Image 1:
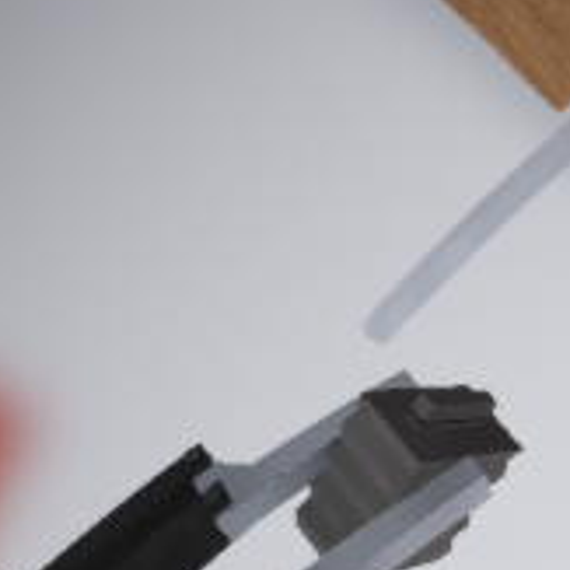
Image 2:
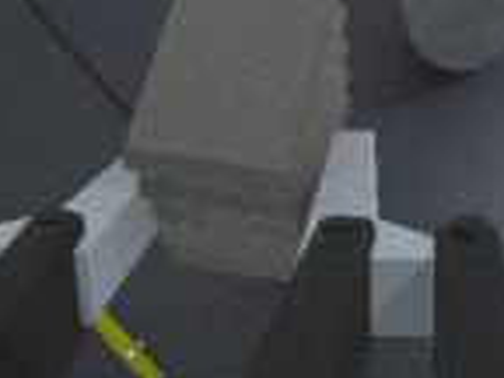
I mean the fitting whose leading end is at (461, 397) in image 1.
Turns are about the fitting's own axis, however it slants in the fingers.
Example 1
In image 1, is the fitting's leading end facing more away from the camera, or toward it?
toward

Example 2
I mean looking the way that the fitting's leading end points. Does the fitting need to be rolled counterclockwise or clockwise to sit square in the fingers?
counterclockwise

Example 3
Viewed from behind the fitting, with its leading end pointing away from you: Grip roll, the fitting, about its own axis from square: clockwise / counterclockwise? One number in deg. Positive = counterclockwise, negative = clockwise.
-9
